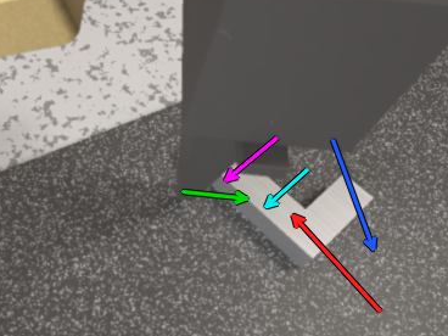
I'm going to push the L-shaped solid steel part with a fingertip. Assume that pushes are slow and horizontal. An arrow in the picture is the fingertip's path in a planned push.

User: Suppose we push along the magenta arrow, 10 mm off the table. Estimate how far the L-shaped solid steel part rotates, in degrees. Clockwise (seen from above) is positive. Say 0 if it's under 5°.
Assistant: -25
